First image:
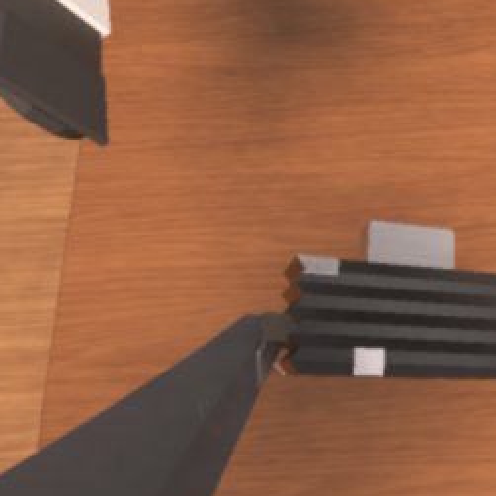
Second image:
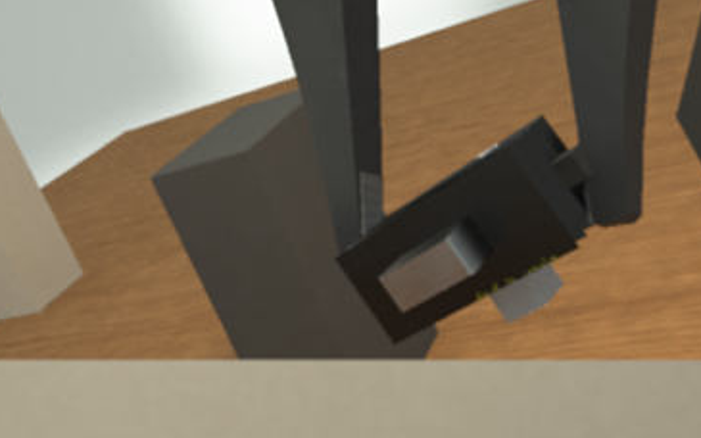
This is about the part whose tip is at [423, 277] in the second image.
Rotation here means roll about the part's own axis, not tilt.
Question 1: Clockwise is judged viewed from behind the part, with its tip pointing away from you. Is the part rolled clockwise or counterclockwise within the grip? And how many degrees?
clockwise, 19 degrees

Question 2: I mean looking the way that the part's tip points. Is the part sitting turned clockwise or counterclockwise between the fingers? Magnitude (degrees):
clockwise, 19 degrees

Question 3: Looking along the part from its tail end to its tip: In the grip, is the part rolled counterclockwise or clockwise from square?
clockwise

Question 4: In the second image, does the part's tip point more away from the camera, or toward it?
toward
